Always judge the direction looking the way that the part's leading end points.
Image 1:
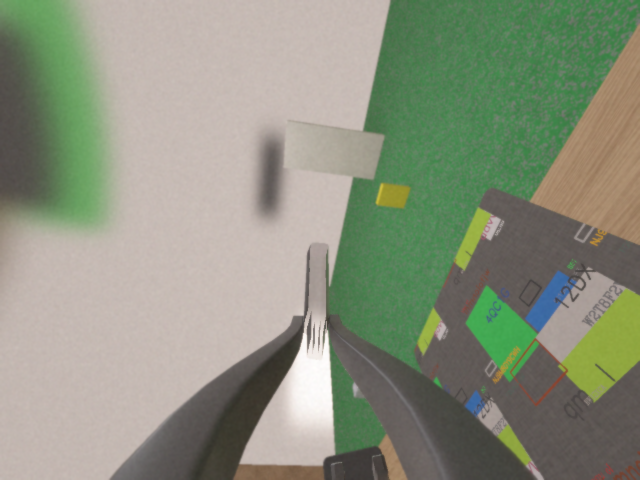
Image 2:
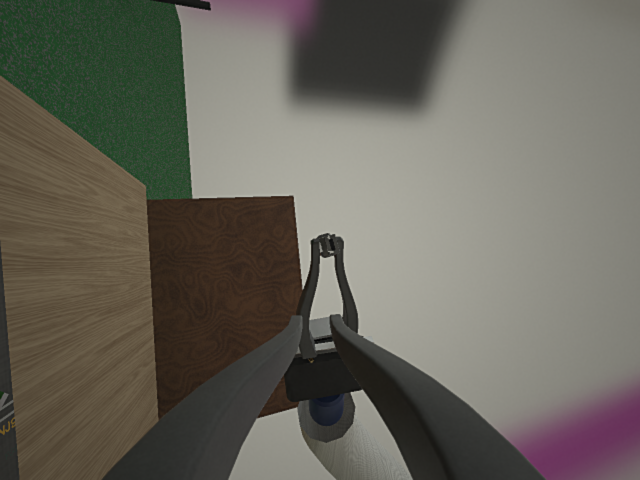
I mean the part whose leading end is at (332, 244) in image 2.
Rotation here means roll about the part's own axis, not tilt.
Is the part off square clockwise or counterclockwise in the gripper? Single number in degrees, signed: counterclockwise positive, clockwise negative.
-11
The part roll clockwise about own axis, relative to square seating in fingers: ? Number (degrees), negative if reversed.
11
